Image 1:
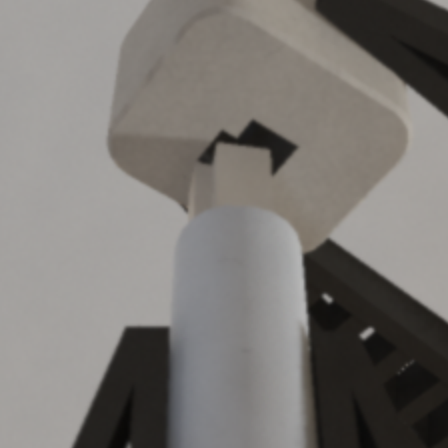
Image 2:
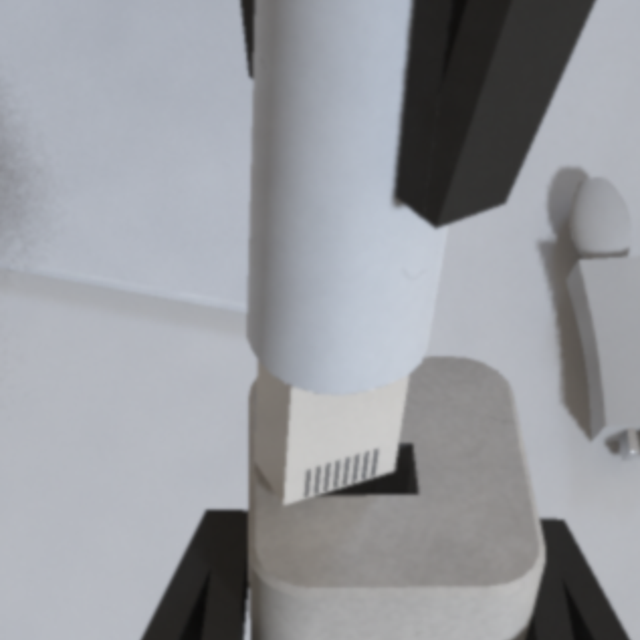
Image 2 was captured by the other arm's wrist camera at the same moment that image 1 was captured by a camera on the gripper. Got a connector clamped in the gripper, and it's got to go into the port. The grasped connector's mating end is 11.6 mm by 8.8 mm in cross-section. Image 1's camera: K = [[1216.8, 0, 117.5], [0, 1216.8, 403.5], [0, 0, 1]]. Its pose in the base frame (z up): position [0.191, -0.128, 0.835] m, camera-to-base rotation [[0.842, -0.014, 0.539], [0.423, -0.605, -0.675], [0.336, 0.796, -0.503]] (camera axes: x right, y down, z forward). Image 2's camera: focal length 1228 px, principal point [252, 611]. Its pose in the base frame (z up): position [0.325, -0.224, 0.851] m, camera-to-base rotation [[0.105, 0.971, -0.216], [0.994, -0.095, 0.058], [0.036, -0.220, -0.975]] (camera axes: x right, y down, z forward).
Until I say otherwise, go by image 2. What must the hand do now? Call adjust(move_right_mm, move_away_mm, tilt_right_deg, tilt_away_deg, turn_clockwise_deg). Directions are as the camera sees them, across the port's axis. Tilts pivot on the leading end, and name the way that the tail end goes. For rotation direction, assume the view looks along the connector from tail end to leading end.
adjust(2.8, 0.3, -2, 0, 25)
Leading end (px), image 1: [234, 184]
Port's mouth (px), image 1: [247, 166]
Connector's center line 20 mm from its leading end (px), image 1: [236, 282]
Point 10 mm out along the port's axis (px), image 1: [246, 215]
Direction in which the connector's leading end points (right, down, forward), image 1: [0.06, -0.69, 0.72]
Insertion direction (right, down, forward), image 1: [0.08, -0.72, 0.69]
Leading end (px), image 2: [323, 467]
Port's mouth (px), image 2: [352, 469]
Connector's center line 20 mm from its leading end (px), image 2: [340, 292]
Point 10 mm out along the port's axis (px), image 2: [358, 388]
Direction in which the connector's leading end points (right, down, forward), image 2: [-0.03, 0.63, 0.77]
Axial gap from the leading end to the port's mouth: 0.04 cm
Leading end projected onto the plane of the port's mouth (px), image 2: [323, 470]
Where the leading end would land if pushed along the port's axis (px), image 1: [234, 182]
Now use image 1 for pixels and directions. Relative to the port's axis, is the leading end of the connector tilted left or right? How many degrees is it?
1° left
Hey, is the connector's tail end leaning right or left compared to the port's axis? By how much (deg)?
1° right
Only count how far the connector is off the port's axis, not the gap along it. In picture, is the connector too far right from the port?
No
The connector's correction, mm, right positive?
1.5 mm
